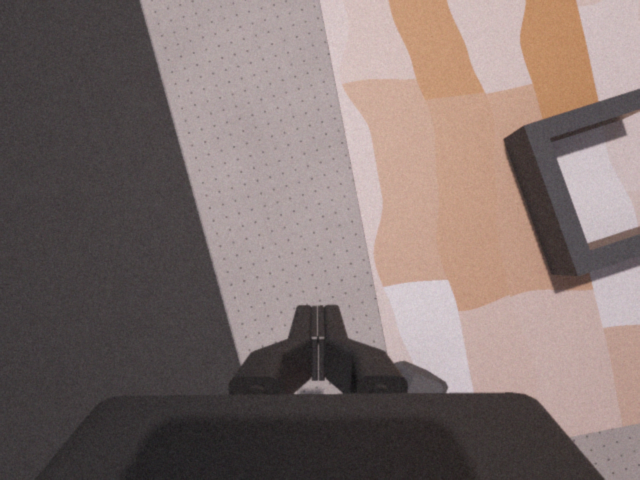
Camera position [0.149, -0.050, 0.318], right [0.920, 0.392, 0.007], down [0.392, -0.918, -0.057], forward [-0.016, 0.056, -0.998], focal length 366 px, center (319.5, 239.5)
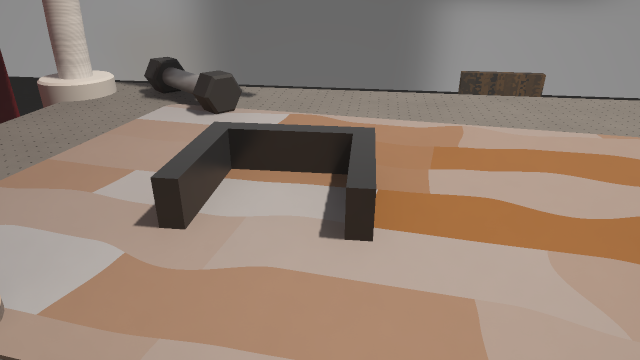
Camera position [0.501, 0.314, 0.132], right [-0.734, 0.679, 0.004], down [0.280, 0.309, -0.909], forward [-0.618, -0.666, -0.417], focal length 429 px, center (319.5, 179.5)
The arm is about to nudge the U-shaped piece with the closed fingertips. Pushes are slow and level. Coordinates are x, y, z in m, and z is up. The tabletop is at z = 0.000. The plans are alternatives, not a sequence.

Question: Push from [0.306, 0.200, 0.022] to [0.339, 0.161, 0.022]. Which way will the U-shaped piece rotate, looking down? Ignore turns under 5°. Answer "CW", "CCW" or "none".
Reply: CW

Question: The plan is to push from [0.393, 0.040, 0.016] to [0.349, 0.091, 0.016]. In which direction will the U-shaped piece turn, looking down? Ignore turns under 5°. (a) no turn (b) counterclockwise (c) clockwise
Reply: b

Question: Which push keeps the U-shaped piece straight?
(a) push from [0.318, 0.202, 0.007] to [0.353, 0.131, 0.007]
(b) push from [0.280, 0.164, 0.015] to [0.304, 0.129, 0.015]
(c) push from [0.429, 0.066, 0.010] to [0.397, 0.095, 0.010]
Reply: (b)

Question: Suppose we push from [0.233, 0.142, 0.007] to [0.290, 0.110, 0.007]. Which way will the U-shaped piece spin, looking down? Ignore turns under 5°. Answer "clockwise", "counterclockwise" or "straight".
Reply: straight

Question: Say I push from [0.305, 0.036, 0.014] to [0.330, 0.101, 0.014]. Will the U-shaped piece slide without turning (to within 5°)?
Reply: Yes.
